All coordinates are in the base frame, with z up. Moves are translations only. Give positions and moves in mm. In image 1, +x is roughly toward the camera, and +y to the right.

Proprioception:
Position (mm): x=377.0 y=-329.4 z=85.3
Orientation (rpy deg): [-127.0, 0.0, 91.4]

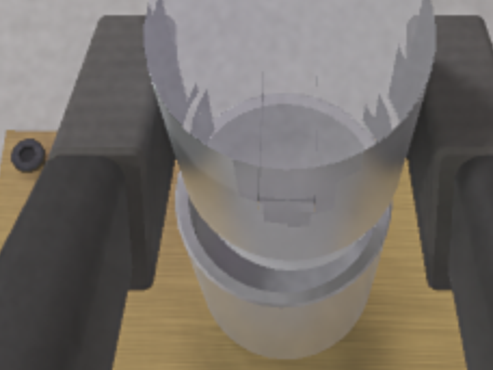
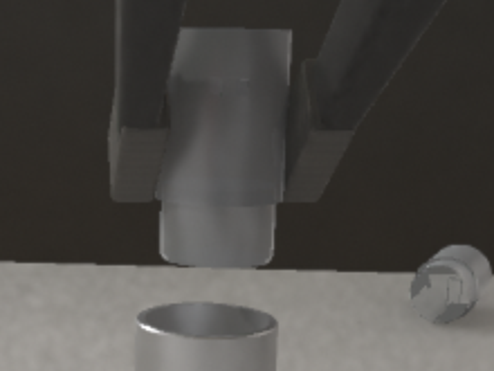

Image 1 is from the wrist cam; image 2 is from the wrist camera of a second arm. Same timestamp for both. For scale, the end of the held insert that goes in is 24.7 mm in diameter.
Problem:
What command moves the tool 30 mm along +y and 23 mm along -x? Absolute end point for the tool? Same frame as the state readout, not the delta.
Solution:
x=354.0 y=-299.4 z=85.3
